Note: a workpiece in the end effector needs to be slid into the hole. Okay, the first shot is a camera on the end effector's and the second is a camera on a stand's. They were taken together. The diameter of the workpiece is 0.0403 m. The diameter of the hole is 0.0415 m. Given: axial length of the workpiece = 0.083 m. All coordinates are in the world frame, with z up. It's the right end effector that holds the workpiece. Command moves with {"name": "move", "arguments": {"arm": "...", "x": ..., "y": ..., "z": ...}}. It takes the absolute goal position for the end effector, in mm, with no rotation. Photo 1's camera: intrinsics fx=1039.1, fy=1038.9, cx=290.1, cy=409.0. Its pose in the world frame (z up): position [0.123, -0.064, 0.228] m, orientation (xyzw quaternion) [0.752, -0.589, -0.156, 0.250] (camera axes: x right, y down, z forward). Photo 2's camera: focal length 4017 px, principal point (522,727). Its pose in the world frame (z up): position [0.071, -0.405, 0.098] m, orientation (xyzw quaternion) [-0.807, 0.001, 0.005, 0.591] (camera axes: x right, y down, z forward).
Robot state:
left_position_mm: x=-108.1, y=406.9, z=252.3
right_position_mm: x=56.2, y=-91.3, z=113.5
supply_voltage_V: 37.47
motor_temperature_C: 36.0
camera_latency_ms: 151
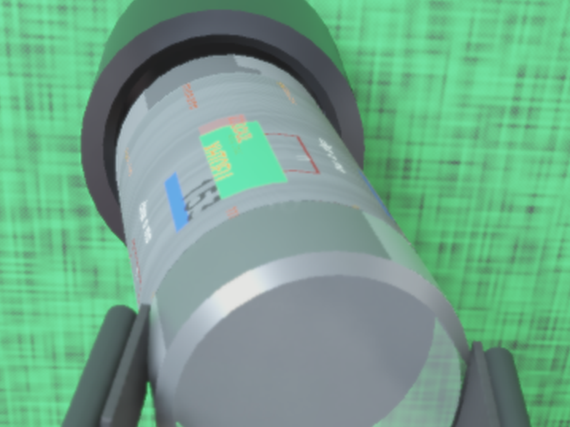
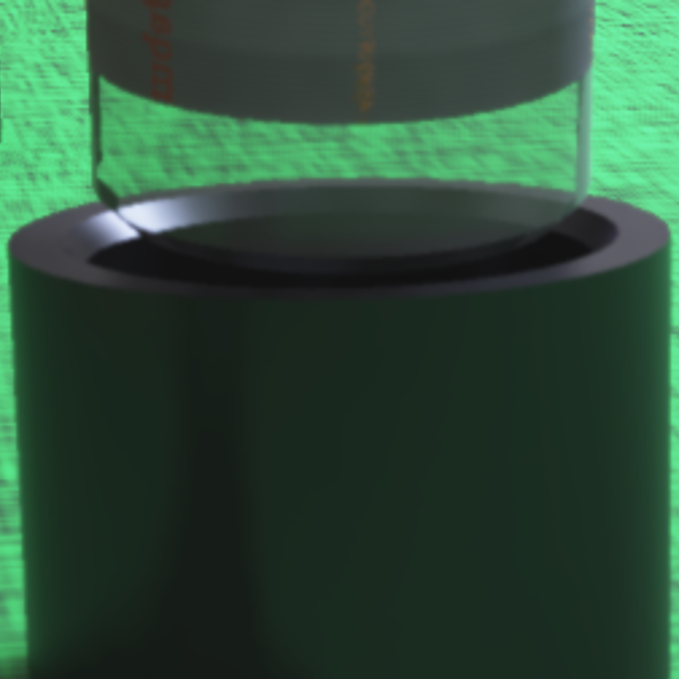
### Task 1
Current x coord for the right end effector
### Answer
56.2
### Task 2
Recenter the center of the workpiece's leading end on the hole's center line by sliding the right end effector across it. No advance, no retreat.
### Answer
{"name": "move", "arguments": {"arm": "right", "x": 56.0, "y": -91.4, "z": 113.5}}
